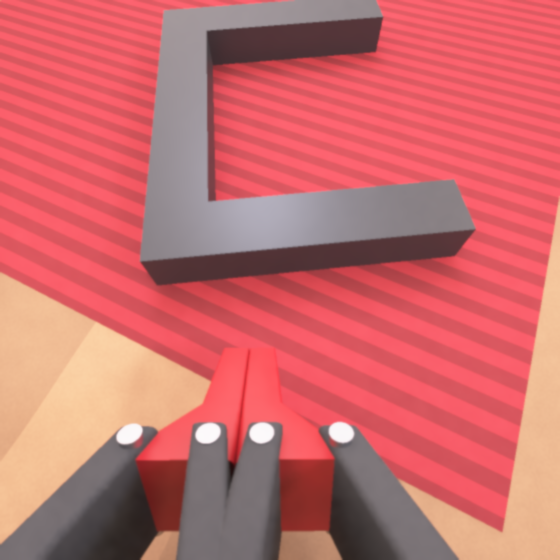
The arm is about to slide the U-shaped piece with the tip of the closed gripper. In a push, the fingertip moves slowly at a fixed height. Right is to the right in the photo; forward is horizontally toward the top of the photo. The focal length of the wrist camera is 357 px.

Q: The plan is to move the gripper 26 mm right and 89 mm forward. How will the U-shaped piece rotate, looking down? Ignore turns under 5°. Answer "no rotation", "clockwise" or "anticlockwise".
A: anticlockwise

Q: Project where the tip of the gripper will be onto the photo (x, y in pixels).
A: (325, 154)

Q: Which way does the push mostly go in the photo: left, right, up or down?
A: up

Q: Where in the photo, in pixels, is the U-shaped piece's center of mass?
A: (252, 115)

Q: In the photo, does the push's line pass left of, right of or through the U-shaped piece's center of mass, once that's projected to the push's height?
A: Right of it
